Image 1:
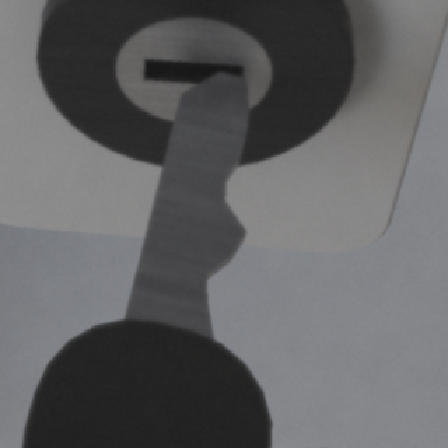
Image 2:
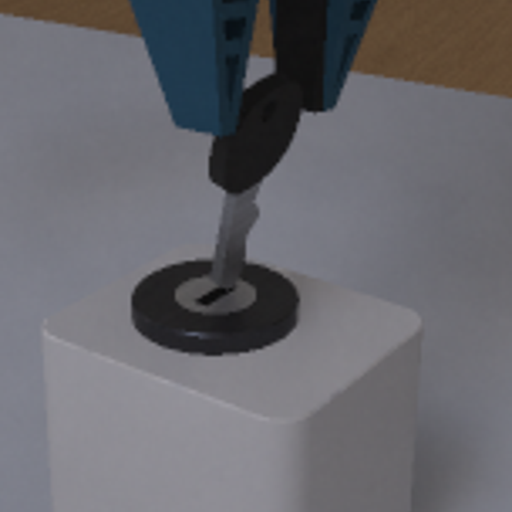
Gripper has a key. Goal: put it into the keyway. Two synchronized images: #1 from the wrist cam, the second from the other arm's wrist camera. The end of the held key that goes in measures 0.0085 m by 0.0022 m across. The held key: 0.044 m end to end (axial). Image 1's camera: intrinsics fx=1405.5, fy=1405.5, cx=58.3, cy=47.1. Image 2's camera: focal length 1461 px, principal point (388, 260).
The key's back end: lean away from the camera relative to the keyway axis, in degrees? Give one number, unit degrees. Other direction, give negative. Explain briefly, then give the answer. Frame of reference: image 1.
If it were straight, the key would be seen about 47° from end-on
It's seen about 64° from end-on
Its back end leans 64 - 47 = 17° further from the camera, so its tip points nearer to the camera
=> +17

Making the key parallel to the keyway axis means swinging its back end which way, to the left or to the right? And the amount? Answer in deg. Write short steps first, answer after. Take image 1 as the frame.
Tip at (232, 80)
30 mm back along its center line: (158, 395)
If it were straight, that would be at (226, 363)
The difference has a component of 67.7 px to the left
At about 12.47 px/mm, that's 67.7 / 12.47 = 5.4 mm
Its back end leans asin(5.4 / 30) = 10° that way, so its tip points to the right
=> Right, 10°

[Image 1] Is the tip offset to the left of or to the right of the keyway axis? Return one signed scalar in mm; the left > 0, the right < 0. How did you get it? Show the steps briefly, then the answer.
Tip at (232, 80), keyway at (193, 72)
Gap along the axis ≈ 0.7 mm
Pushed straight in, it lands at (232, 75)
Its miss has a component of 39.2 px to the right
Scale that way ≈ 10.82 px/mm
Offset = 39.2 / 10.82 = 3.6 mm
=> -3.6
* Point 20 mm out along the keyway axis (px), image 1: (185, 248)
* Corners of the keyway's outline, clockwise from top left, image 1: (144, 58), (244, 65), (241, 87), (143, 79)
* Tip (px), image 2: (227, 283)
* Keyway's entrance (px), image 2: (215, 294)
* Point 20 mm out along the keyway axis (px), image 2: (215, 189)
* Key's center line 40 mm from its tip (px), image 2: (261, 106)
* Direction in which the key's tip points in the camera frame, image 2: [-0.21, 0.72, 0.67]
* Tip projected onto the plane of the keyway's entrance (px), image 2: (227, 287)

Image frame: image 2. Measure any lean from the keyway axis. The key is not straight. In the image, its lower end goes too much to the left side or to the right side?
left
